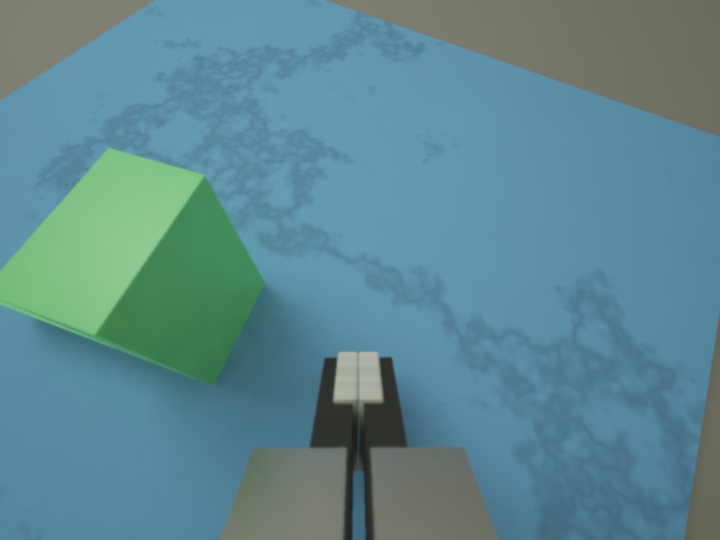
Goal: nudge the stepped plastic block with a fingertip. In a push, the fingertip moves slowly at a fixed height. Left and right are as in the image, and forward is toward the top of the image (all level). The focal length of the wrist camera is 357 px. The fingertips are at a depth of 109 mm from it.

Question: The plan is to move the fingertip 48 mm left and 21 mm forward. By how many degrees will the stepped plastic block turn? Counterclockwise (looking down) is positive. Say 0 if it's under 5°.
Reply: 0

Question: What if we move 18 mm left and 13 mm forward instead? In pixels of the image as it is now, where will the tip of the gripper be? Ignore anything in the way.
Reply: (303, 341)
